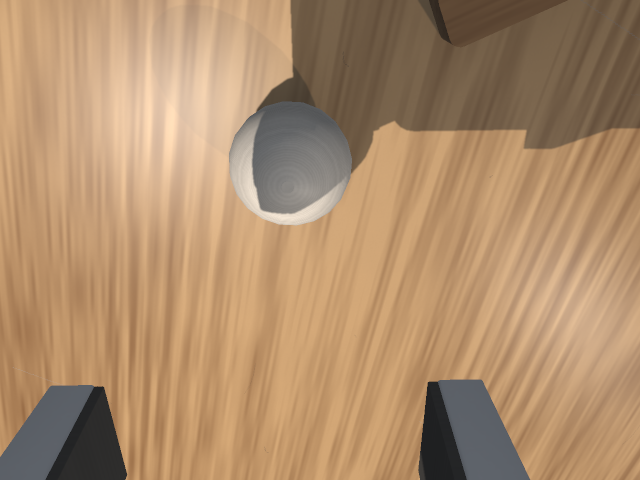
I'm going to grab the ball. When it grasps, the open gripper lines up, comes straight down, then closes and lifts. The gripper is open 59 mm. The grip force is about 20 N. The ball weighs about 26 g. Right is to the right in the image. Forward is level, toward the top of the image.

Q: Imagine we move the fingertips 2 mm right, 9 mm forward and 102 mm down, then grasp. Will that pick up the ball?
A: Yes.
